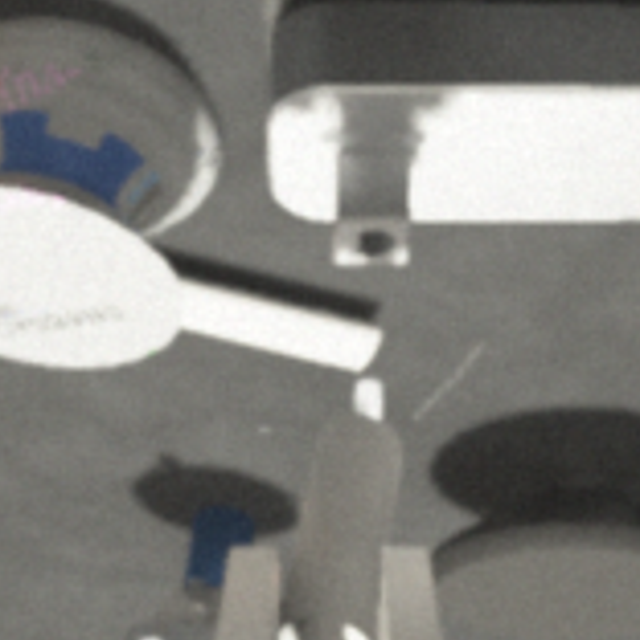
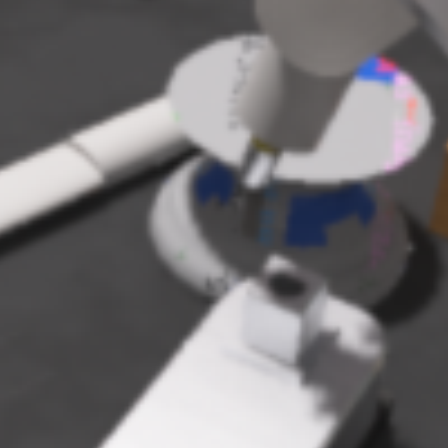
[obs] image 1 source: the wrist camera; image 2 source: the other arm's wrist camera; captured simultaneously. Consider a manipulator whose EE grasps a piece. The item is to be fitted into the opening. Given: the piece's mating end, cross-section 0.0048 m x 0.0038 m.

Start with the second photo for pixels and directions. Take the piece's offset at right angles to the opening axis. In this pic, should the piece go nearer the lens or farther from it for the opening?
Nearer
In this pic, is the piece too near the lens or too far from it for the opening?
Too far
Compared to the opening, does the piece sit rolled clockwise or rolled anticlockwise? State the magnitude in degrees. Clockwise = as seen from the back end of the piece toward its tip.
Can't tell exactly from this view: probably between 5 deg clockwise and 26 deg anticlockwise. I'd look again from closer, or from another side.
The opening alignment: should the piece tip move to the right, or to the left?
Right
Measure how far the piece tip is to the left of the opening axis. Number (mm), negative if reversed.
6.3
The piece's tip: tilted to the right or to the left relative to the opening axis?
Left
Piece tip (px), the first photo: (369, 393)
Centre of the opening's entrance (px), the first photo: (372, 243)
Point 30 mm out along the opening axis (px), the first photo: (377, 469)
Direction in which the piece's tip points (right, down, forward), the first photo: [0.15, -0.59, 0.79]
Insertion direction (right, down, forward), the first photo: [0.00, -0.78, 0.62]
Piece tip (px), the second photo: (252, 174)
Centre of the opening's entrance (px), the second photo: (287, 284)
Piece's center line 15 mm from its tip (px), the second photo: (293, 91)
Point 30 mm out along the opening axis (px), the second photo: (306, 116)
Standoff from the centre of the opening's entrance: 16.7 mm
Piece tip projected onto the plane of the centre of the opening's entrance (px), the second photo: (244, 263)
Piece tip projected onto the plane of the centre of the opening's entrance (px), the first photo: (367, 276)
